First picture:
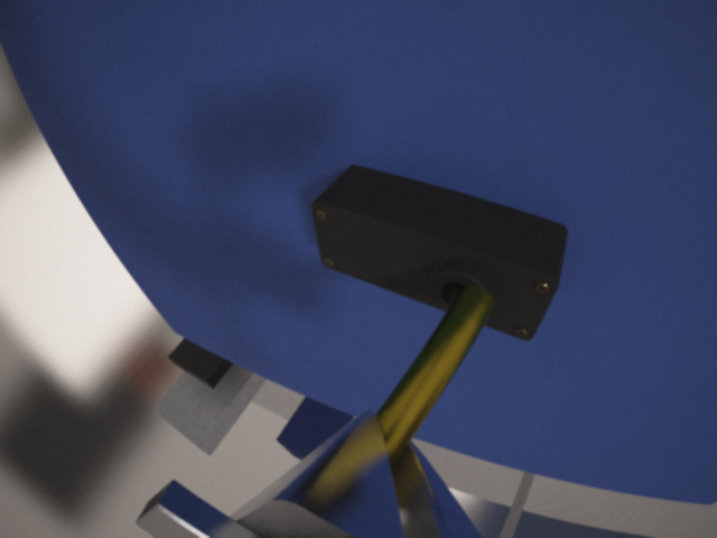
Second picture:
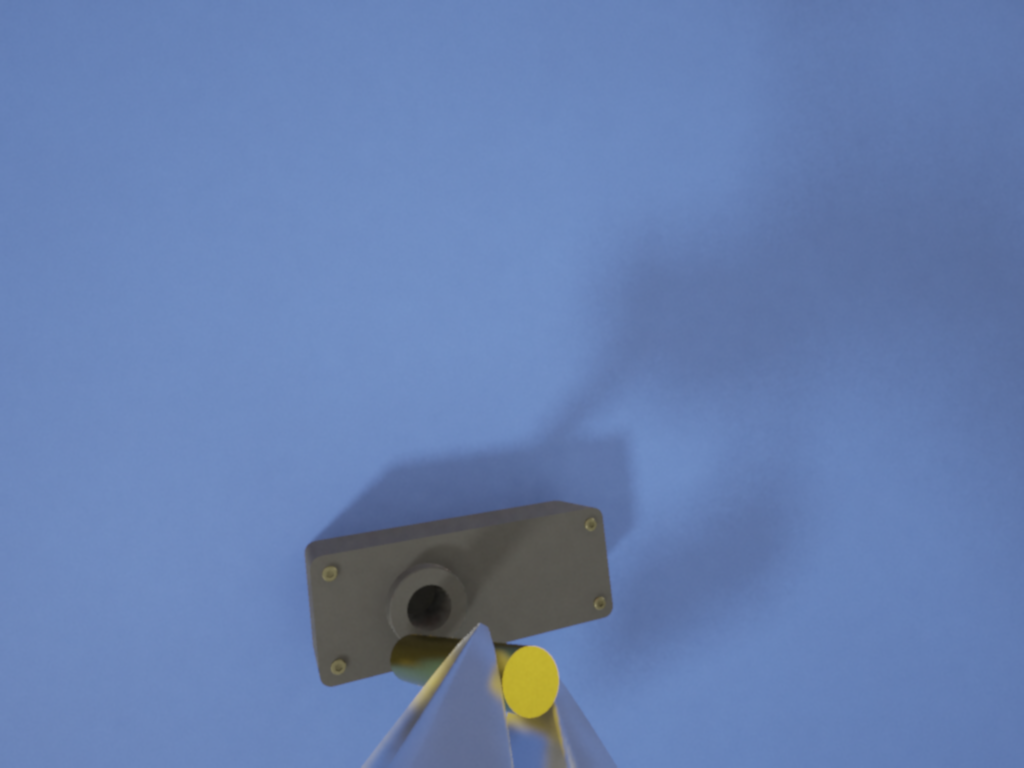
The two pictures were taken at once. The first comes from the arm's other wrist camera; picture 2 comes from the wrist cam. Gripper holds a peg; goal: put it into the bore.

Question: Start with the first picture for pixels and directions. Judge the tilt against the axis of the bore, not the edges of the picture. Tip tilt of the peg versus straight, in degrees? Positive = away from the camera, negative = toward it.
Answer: -12.8°
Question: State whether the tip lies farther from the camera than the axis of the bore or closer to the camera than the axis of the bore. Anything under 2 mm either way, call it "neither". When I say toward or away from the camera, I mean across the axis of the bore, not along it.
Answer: closer
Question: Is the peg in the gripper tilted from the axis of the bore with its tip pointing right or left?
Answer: right
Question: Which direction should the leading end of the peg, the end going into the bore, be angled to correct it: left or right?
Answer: left
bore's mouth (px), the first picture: [458, 296]
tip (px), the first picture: [478, 297]
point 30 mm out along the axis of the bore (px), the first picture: [426, 362]
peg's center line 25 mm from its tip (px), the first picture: [439, 359]
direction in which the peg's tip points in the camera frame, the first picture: [0.58, -0.72, 0.37]
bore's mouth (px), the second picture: [429, 608]
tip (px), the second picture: [411, 657]
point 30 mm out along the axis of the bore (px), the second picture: [457, 636]
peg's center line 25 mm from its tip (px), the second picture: [444, 664]
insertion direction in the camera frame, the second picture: [-0.36, 0.09, 0.93]
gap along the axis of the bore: 7 mm
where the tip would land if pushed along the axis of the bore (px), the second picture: [406, 650]
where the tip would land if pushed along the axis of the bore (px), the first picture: [484, 283]
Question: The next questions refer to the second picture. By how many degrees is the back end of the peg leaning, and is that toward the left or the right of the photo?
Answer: 7.5°, toward the right.
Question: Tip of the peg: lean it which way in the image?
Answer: Right
